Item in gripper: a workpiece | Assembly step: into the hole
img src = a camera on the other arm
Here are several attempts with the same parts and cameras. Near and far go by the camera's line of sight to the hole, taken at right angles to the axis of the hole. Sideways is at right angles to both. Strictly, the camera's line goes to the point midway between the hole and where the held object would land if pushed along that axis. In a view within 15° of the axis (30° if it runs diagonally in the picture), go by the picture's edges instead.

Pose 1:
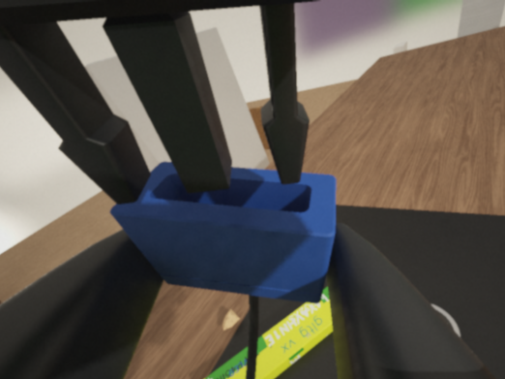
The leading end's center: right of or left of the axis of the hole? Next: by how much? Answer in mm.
2.6 mm left
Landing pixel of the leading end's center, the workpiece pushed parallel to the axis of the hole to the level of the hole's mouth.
(222, 210)

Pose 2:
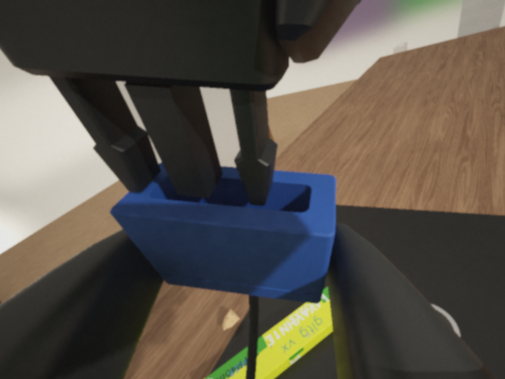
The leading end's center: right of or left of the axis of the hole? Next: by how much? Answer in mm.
5.2 mm left
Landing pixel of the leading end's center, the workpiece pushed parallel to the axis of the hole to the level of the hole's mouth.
(203, 188)

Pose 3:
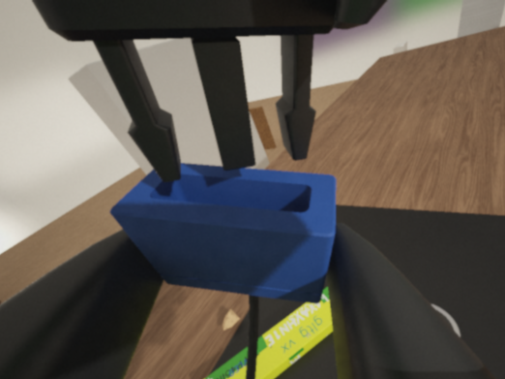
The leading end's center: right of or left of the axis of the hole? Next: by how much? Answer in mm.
2.3 mm right
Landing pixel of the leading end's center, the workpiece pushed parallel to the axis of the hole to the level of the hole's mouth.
(240, 178)

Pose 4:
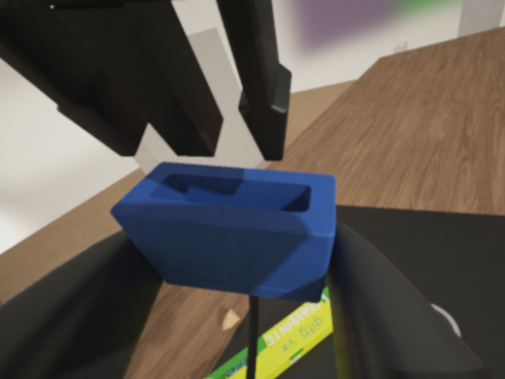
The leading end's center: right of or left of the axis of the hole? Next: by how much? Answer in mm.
2.6 mm left
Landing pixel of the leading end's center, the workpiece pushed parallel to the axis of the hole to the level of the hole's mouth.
(218, 192)

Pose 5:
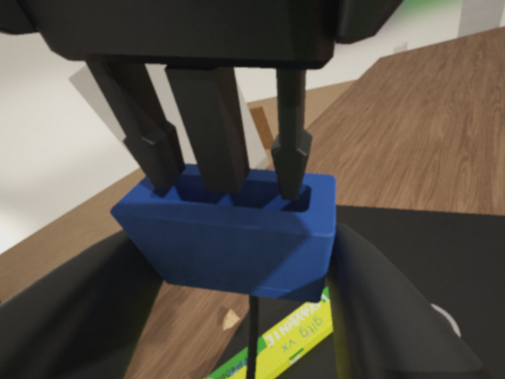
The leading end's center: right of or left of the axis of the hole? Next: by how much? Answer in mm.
0.0 mm
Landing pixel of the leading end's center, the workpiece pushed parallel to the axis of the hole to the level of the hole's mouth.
(232, 191)

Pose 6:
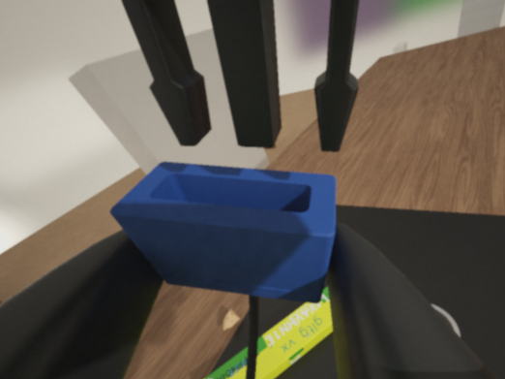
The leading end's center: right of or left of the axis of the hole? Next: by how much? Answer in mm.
7.0 mm right
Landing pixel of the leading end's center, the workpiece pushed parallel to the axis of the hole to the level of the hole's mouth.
(266, 183)
